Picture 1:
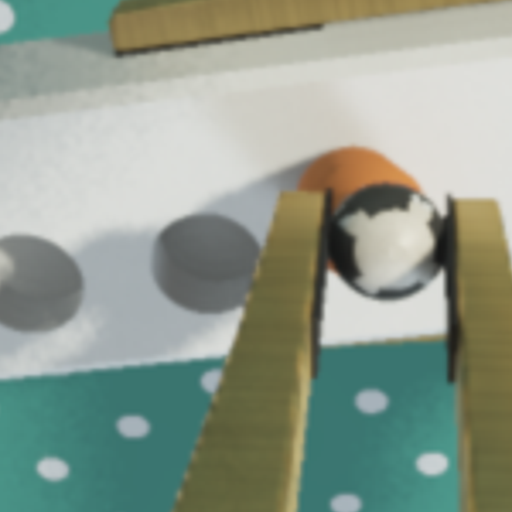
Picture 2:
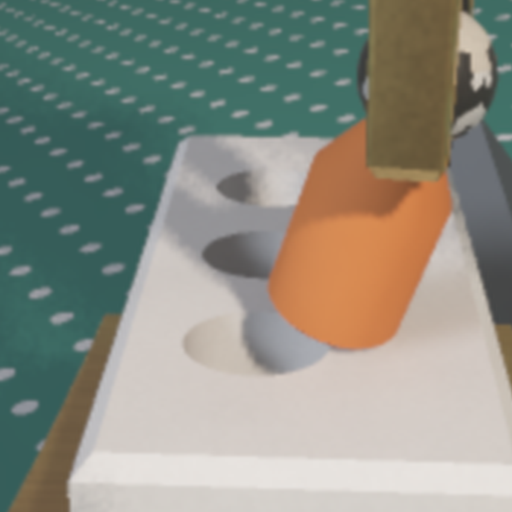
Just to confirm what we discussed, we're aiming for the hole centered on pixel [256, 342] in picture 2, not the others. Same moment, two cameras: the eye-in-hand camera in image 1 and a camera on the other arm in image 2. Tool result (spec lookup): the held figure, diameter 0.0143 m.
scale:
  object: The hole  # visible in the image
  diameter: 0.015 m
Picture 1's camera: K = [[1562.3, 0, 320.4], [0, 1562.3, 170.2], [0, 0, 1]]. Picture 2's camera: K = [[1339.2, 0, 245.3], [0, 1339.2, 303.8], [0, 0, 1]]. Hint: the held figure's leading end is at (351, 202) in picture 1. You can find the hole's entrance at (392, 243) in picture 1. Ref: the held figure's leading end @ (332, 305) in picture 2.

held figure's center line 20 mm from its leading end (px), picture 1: (376, 229)
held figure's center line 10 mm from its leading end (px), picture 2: (364, 228)
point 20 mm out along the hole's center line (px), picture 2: (257, 152)
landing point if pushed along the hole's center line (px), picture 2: (332, 327)
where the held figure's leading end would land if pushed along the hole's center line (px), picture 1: (352, 193)

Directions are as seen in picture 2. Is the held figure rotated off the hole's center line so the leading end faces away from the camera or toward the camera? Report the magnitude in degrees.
away, 13.1 deg

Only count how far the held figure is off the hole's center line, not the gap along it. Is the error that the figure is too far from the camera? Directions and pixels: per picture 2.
Yes

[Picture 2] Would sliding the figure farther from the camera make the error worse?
Yes

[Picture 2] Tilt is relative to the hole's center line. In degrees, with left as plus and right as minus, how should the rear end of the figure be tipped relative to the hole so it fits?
+16.1°

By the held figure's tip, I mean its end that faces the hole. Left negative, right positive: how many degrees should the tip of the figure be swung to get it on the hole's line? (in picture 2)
16.1°

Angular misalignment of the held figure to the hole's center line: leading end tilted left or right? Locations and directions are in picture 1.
left

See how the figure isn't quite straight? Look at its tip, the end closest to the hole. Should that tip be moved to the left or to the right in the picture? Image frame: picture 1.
Right

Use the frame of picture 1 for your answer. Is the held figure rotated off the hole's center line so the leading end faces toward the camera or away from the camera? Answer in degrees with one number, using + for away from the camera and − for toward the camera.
+18.6

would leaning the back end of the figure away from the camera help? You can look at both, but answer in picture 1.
yes
